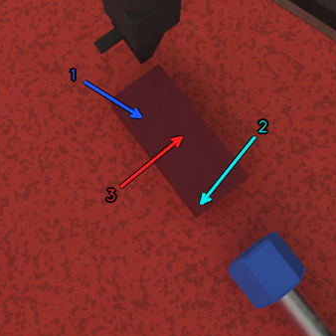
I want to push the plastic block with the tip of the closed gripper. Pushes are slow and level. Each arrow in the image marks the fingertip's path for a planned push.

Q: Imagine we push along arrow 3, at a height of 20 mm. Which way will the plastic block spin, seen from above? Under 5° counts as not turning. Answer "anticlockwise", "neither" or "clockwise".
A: neither

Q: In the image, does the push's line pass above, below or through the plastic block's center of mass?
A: Through it

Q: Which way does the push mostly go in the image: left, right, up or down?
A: right

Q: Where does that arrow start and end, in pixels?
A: From (121, 186) to (180, 137)
